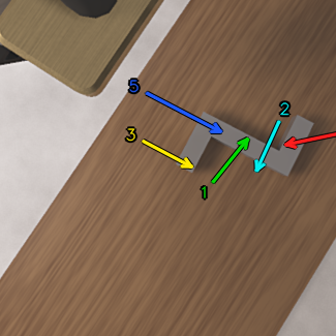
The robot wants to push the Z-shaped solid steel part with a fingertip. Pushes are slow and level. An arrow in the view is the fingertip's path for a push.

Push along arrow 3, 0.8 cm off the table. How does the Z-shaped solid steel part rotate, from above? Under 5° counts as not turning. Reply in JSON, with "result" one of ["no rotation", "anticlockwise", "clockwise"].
{"result": "anticlockwise"}

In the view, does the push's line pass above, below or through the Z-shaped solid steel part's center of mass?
Below it

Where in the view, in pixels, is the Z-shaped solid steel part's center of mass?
(243, 144)

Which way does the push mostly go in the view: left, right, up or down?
right

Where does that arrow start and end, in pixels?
From (143, 141) to (191, 166)
